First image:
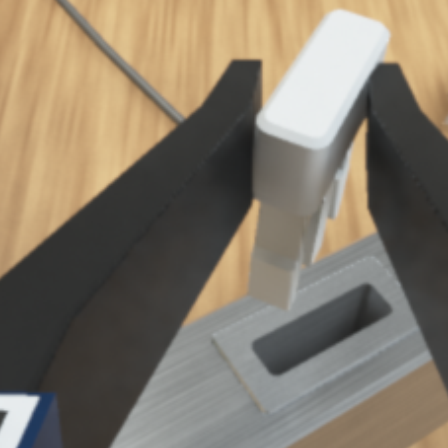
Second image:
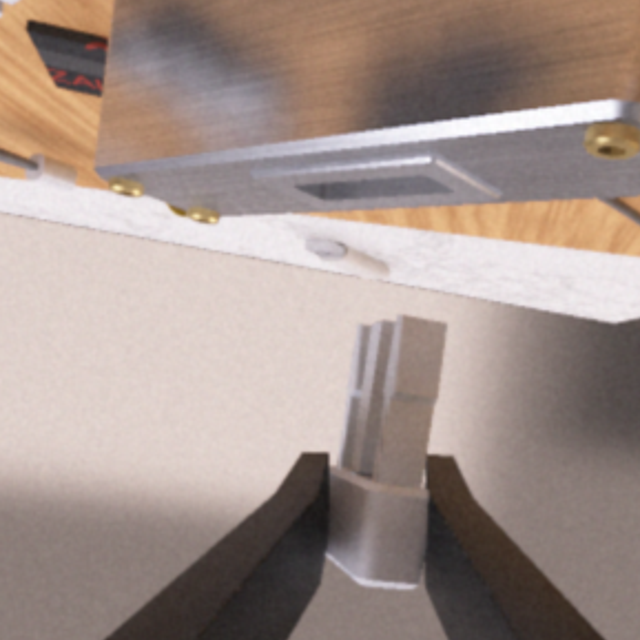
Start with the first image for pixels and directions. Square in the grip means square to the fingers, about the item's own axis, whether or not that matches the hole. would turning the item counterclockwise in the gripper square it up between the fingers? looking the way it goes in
yes

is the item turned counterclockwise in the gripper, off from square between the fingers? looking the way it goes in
no

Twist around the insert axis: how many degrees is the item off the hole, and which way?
33.3°, counterclockwise

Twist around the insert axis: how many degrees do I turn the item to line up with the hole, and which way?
33.3°, clockwise

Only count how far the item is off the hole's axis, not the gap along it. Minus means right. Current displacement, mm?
7.6 mm

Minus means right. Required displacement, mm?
-7.6 mm

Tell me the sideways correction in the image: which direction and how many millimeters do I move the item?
Right, 7.6 mm
